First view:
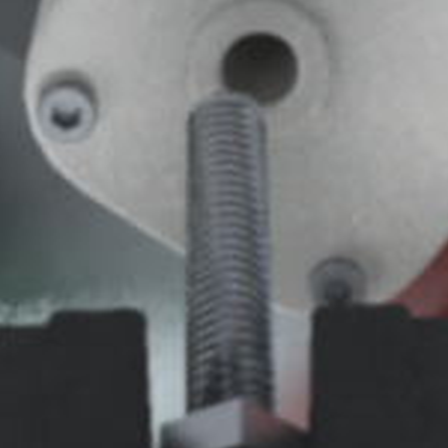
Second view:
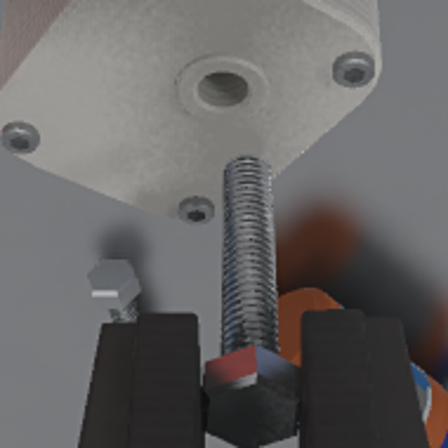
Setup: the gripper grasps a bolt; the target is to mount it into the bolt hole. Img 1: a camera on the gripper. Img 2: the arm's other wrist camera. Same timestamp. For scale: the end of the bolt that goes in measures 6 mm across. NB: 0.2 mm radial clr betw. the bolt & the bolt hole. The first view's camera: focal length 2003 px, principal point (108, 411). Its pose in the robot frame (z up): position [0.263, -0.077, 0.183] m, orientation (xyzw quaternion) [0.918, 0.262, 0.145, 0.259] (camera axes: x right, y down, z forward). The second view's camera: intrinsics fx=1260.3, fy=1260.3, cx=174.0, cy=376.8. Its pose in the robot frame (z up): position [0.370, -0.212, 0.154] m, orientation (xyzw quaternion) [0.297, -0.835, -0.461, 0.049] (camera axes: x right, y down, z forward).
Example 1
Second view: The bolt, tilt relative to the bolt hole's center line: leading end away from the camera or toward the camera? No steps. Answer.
away
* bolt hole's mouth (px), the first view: (259, 71)
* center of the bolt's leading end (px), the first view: (225, 121)
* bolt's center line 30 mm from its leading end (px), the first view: (230, 397)
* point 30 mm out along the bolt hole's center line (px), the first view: (273, 209)
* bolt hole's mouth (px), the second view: (222, 92)
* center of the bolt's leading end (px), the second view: (247, 173)
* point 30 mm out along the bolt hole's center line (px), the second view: (220, 299)
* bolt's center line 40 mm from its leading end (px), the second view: (251, 417)
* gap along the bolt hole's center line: 12 mm
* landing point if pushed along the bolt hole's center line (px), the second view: (246, 93)
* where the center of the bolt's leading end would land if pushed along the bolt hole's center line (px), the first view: (223, 71)
